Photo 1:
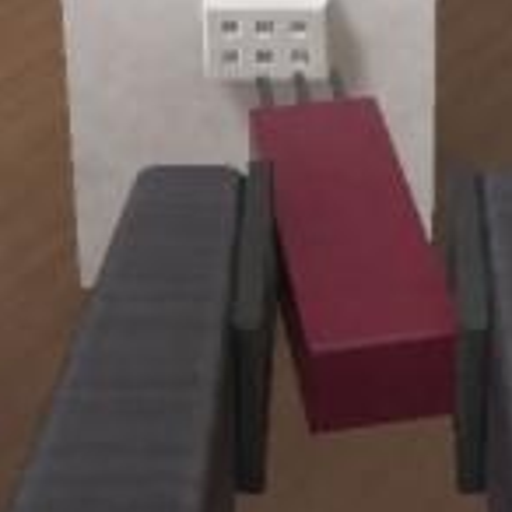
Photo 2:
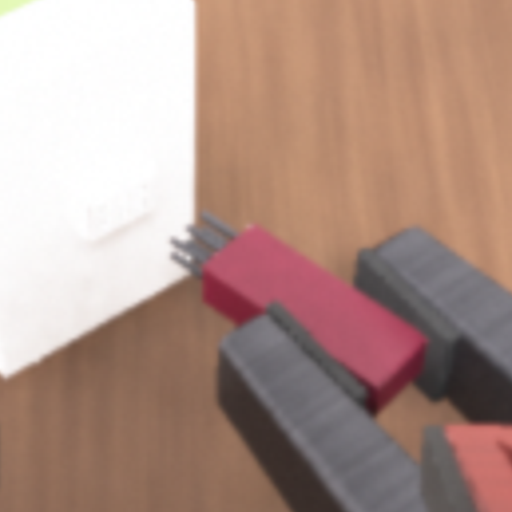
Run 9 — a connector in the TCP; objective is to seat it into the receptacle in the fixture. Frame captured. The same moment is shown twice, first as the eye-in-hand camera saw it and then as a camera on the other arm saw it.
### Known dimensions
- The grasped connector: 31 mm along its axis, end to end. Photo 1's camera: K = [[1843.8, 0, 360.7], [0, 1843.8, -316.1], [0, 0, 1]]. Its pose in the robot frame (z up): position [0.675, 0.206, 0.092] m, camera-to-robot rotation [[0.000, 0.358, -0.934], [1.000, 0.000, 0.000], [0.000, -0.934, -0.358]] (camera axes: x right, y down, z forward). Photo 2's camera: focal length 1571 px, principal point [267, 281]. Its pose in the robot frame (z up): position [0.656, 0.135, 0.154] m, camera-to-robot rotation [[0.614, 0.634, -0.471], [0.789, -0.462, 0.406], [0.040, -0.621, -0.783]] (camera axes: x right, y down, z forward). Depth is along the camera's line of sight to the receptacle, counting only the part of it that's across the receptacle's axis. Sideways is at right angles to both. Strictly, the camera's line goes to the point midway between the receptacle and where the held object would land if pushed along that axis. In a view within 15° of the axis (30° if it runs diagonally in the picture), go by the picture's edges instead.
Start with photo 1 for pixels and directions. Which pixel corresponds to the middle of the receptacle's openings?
[265, 43]
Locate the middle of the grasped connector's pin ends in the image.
[297, 92]
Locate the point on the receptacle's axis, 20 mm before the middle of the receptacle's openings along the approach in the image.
[250, 208]
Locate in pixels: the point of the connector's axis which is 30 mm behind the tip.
[384, 376]
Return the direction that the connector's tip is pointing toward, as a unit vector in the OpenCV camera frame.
[-0.19, -0.32, 0.93]
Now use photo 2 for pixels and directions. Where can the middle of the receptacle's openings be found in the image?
[123, 206]
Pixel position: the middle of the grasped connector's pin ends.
[186, 234]
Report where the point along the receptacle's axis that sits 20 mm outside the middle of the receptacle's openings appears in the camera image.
[228, 317]
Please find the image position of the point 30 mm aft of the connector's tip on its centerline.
[397, 376]
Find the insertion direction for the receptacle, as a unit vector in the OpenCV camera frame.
[-0.61, -0.63, 0.47]
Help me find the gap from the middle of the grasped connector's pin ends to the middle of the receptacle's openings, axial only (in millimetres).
8.6 mm
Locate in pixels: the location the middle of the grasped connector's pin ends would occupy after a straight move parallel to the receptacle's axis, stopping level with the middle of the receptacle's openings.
[143, 188]
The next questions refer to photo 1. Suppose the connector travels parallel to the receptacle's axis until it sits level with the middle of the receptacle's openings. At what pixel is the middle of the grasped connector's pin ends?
[301, 28]
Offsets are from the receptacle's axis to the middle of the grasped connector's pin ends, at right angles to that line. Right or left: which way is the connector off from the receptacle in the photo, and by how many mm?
Right, 2.6 mm
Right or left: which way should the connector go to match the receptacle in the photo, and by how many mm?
Left, 2.6 mm
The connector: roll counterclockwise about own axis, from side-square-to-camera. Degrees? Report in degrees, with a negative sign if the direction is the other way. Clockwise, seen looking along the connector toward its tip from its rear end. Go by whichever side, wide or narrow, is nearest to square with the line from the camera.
-14
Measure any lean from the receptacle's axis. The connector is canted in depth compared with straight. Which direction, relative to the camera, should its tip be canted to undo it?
Toward the camera
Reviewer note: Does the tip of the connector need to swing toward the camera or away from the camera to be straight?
The tip needs to swing 3° toward the camera.
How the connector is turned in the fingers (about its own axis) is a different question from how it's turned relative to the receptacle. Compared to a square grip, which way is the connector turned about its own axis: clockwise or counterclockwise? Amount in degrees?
0 deg
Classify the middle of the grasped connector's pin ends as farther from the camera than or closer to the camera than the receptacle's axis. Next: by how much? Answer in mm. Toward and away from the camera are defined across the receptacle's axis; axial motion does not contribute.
Closer, 1.6 mm
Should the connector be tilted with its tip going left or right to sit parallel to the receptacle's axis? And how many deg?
Right, 11 deg
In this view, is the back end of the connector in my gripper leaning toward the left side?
No
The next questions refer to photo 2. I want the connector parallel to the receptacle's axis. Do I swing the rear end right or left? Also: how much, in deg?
Left, 11 deg
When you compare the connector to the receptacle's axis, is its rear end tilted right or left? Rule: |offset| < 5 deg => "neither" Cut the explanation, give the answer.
Right
